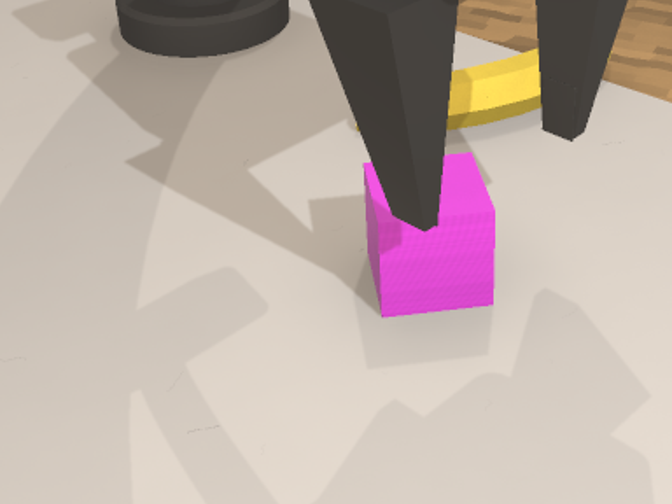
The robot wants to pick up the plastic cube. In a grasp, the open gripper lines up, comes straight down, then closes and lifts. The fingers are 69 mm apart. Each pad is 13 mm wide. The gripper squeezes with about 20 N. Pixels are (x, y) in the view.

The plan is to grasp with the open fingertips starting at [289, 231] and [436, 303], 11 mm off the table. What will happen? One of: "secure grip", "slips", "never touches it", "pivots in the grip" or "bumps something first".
slips
